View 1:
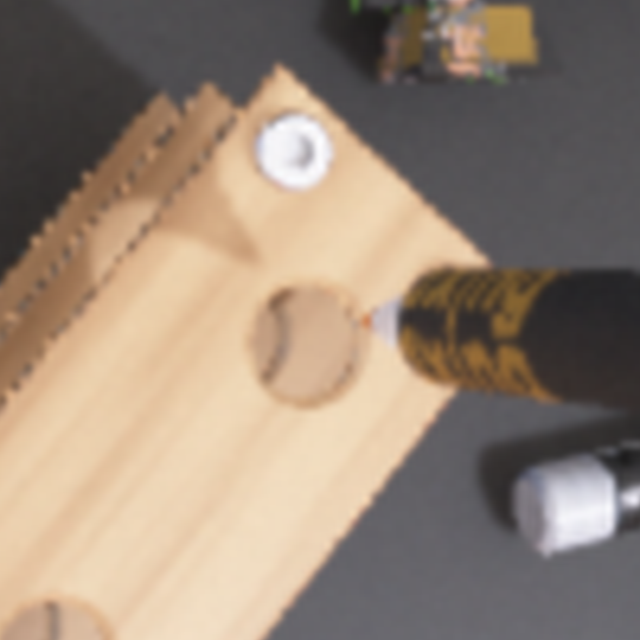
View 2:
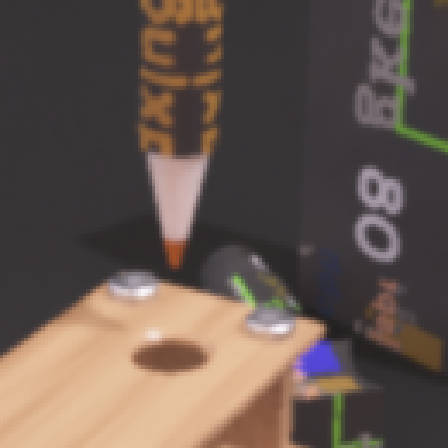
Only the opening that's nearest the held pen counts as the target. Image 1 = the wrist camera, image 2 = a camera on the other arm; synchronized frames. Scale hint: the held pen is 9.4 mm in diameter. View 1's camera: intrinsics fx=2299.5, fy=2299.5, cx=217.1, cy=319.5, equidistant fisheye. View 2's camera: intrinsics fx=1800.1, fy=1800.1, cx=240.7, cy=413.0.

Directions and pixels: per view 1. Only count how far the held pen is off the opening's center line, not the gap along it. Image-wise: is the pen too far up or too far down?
Too far up

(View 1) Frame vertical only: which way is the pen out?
Toward the top

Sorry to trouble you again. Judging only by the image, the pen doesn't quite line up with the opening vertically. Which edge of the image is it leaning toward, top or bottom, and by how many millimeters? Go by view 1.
Top, 2 mm

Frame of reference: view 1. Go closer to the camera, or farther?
Closer.

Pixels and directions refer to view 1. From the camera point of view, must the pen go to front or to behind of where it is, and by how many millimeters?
To front, 1 mm

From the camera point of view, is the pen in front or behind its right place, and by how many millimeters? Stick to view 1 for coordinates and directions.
Behind, 1 mm
